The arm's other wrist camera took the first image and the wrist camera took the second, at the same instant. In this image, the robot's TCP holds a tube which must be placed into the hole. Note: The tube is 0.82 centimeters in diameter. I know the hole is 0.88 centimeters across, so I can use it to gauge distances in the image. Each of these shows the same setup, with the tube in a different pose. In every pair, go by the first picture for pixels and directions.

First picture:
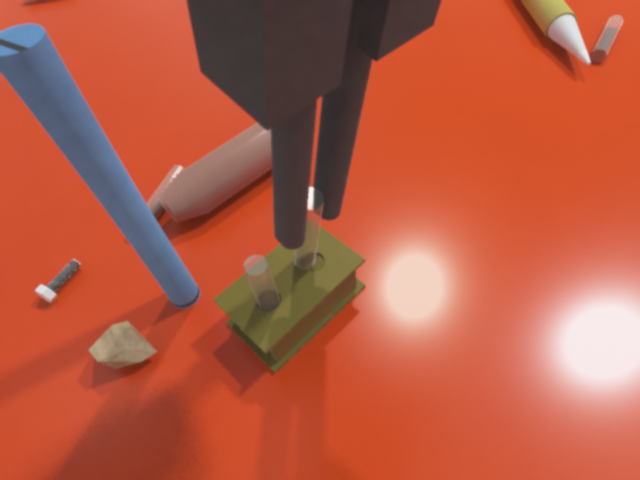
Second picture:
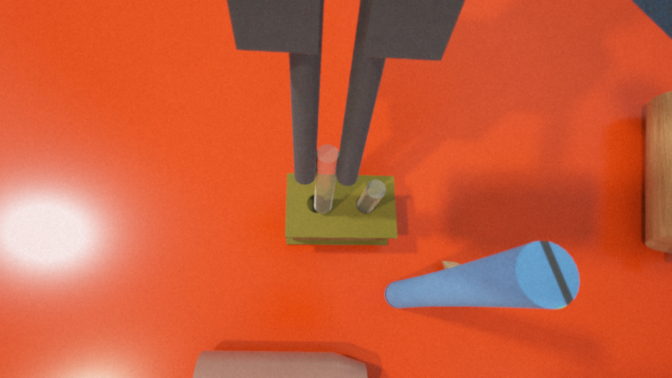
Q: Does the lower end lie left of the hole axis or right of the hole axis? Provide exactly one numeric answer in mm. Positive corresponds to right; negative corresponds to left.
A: -3.2

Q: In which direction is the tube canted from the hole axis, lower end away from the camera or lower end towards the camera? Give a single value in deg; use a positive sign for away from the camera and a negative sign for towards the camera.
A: 9

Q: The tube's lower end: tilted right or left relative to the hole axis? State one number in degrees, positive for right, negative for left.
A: -8

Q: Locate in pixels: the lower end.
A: (304, 261)

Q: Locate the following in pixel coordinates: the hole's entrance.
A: (312, 261)

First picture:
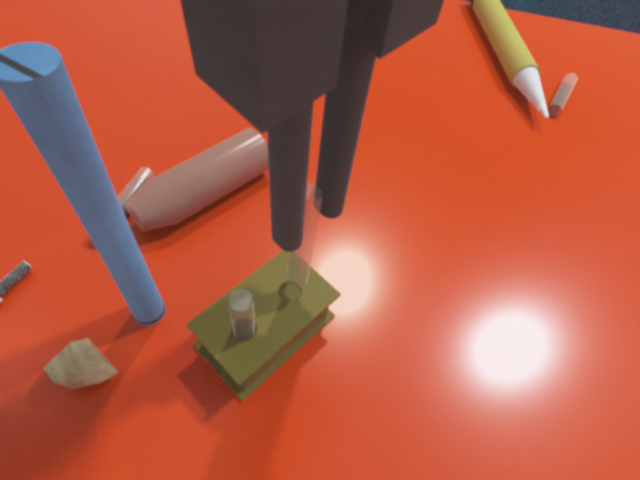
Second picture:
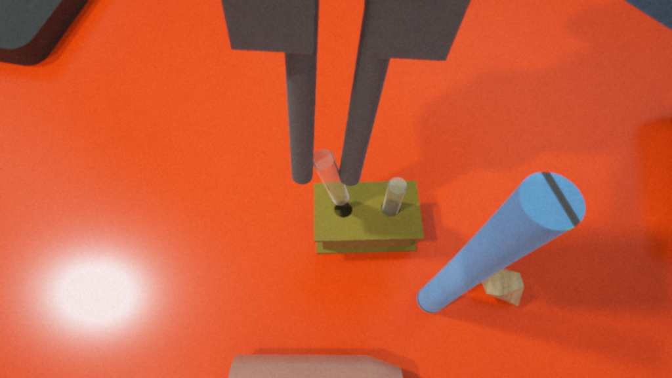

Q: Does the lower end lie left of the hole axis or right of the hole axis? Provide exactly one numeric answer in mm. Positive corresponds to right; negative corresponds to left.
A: 2.2

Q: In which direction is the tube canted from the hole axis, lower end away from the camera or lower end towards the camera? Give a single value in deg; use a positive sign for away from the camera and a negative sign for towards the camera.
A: -10

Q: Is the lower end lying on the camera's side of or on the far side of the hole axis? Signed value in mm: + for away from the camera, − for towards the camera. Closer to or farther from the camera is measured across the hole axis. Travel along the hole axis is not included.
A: -0.2

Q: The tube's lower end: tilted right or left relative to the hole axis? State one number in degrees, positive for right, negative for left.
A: -2

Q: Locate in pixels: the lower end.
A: (296, 281)

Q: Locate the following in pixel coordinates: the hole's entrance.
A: (289, 291)

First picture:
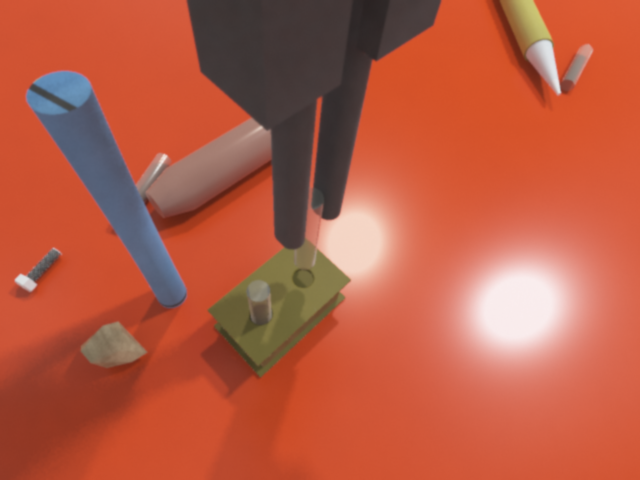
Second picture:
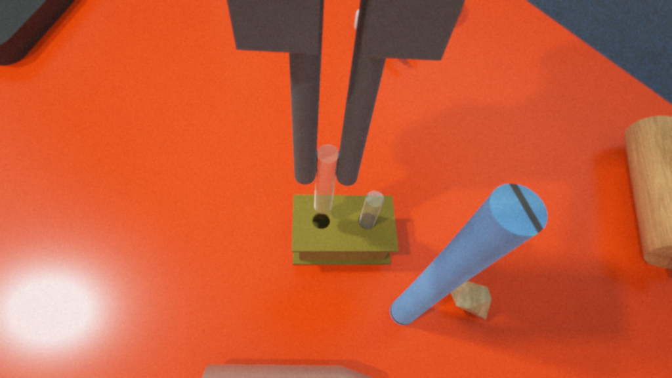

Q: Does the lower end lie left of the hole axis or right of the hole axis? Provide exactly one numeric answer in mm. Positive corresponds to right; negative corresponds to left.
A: 0.0

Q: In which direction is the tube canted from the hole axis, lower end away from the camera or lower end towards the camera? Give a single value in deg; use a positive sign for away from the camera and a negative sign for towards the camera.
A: 0

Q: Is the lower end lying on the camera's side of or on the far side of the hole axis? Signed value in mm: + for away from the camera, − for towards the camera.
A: 0.0

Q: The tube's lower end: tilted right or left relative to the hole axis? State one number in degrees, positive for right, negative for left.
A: 0

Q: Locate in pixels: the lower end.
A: (304, 261)

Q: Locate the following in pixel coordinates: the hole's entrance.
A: (302, 277)

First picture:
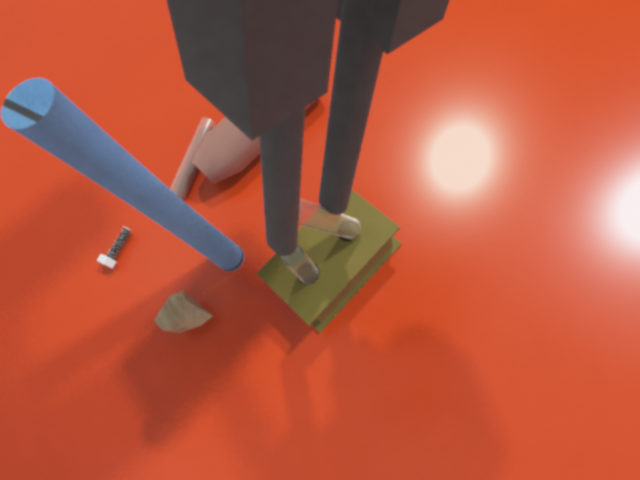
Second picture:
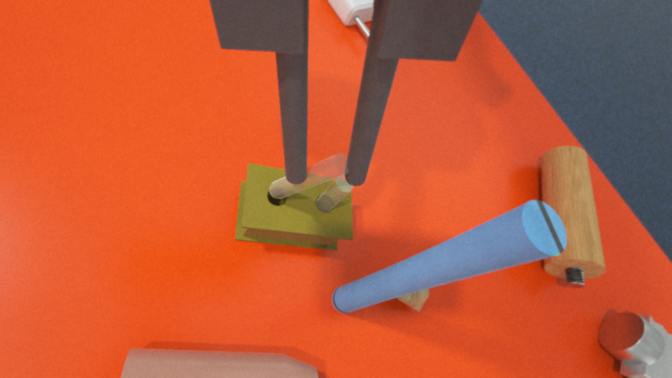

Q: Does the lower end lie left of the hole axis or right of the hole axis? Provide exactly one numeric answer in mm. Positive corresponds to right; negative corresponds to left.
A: 1.9

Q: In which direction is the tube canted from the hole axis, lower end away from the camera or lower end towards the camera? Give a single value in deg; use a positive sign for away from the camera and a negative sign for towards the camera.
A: 5

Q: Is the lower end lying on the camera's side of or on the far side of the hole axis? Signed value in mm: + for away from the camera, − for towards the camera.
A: -0.9

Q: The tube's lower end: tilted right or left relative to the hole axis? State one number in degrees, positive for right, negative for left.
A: 20

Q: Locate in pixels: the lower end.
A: (352, 228)

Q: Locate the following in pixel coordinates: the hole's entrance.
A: (348, 230)

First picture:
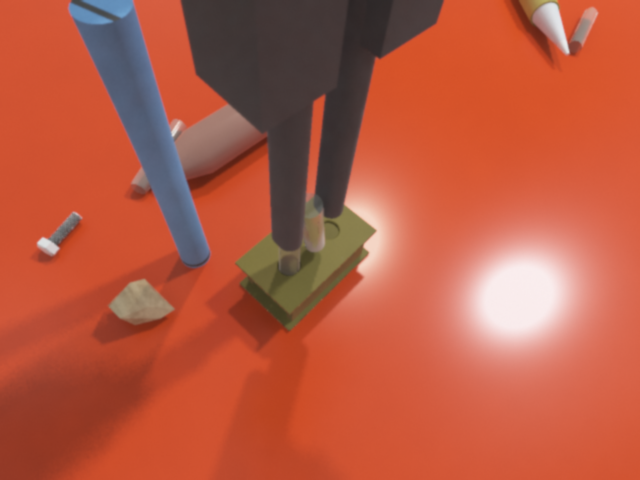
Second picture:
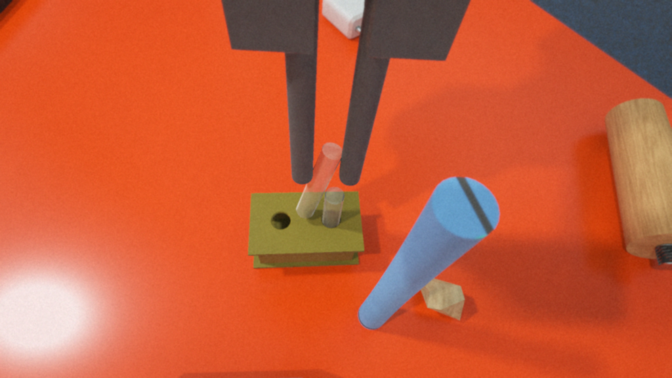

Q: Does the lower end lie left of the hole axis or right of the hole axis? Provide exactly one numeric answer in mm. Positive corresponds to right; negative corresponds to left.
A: -4.9

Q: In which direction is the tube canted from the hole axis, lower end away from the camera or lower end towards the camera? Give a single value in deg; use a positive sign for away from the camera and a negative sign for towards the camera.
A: 15

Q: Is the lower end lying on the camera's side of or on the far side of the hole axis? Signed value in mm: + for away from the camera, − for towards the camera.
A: -9.9

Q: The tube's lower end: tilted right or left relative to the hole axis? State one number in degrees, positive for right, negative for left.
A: 3

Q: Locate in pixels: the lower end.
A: (314, 242)

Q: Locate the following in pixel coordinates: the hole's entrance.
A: (328, 229)
